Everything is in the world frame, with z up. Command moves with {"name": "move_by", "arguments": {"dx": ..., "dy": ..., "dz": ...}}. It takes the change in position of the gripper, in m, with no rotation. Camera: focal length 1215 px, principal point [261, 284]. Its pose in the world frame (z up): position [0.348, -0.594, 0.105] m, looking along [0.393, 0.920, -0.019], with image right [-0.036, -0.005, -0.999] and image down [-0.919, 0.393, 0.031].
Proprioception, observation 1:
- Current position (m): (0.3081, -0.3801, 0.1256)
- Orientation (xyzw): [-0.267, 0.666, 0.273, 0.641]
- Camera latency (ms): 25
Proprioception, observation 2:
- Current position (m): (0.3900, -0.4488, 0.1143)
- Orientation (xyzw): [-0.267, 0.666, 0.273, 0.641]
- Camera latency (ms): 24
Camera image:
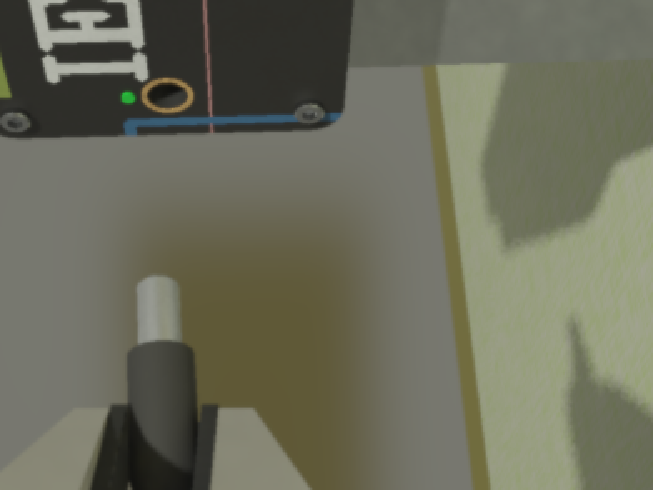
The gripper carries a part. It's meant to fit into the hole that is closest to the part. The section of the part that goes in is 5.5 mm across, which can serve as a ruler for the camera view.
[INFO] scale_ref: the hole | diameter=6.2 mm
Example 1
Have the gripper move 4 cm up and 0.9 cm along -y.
{"name": "move_by", "arguments": {"dx": 0.0000, "dy": -0.0090, "dz": 0.0400}}
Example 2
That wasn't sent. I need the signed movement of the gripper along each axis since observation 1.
(0.0819, -0.0687, -0.0113)
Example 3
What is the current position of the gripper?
(0.3900, -0.4488, 0.1143)
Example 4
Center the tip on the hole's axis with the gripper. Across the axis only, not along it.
{"name": "move_by", "arguments": {"dx": -0.0007, "dy": 0.0049, "dz": -0.0008}}
